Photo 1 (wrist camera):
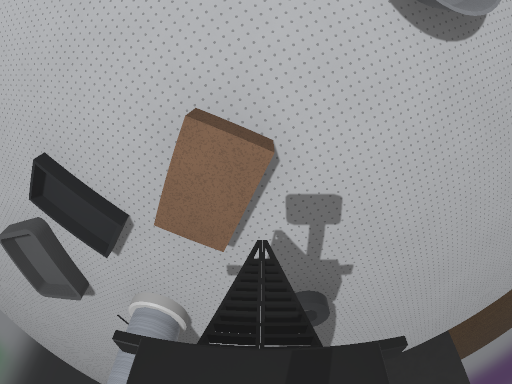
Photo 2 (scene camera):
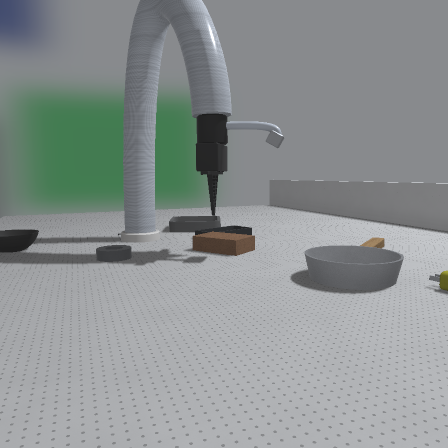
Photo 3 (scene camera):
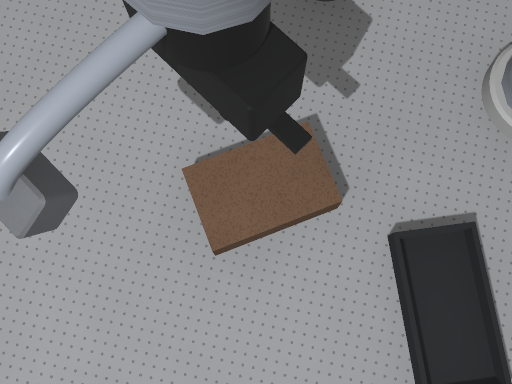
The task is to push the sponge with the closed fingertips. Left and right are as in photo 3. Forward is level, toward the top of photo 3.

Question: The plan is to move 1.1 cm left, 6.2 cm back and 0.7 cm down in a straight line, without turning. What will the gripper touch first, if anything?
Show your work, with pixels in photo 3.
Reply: Path of the gripper's tip: (225, 115) to (209, 204)
Height above the table: 7.4 cm to 6.7 cm
Nothing is in the way.
Answer: Nothing
